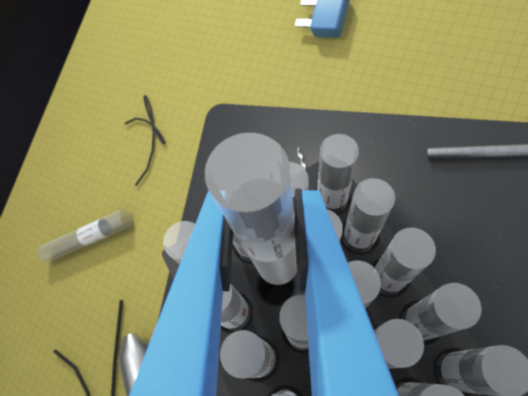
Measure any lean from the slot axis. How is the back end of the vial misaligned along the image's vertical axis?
Tilted down

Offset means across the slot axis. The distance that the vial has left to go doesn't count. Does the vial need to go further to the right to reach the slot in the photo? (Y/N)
N

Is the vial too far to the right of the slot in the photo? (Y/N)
Y

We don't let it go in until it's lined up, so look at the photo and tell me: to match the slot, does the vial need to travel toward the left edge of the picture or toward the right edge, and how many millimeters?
Toward the left edge, 4.6 mm
